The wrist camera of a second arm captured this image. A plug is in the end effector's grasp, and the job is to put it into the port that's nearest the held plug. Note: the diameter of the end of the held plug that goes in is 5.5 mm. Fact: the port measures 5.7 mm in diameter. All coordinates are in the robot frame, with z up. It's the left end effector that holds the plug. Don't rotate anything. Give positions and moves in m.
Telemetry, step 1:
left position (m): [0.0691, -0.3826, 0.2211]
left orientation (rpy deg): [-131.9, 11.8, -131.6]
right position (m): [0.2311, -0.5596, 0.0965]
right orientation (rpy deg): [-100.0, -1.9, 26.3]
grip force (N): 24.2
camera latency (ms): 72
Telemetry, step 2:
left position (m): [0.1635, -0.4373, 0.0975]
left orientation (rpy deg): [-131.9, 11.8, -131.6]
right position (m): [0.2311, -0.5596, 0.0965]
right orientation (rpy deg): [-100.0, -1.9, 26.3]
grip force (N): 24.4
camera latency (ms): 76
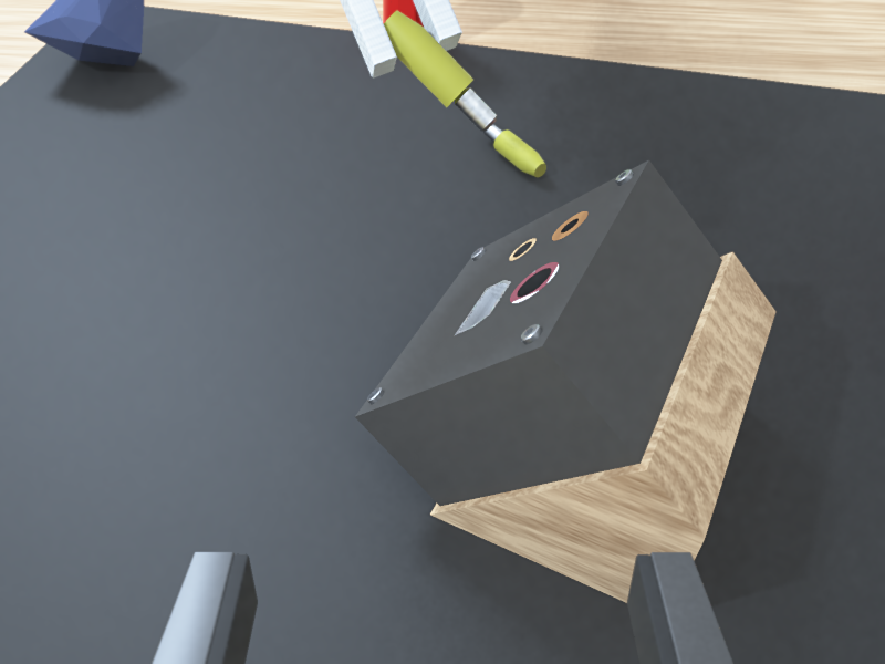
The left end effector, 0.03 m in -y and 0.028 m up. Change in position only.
[0.0000, -0.0300, 0.0280]
